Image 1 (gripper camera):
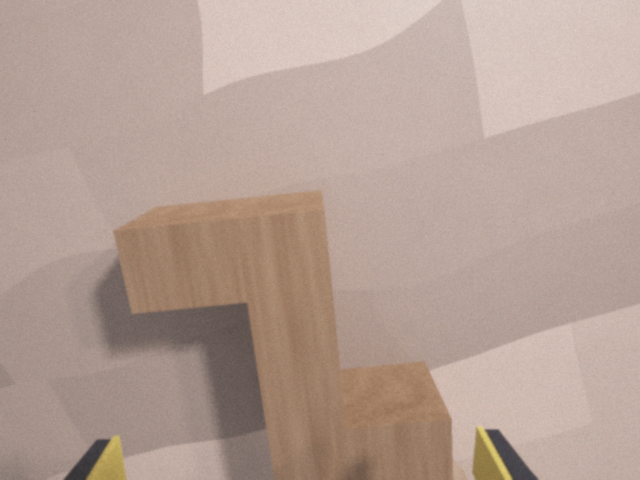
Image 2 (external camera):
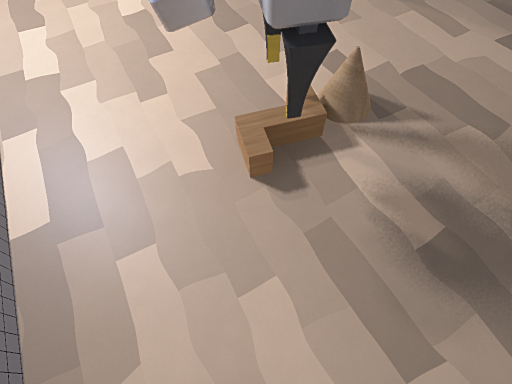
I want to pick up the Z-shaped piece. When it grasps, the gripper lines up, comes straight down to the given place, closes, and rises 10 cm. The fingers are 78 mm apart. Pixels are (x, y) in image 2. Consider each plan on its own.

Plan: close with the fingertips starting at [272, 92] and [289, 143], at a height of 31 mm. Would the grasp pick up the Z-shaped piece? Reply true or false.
true

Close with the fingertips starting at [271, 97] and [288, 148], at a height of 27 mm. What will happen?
It's held firmly, and lifts cleanly.

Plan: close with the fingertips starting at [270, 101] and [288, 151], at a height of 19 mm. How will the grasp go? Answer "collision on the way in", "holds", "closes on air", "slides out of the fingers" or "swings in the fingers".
holds

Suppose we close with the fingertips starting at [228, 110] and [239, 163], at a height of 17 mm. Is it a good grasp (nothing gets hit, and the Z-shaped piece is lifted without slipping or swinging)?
No

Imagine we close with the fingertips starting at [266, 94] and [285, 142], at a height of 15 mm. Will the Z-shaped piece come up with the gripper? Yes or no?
Yes

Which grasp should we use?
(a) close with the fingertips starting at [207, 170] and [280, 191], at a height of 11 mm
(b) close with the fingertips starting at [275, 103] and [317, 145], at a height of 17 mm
(b)

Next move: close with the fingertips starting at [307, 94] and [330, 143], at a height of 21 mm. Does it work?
No

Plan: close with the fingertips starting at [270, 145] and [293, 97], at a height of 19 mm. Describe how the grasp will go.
A finger hits the Z-shaped piece on the way in.
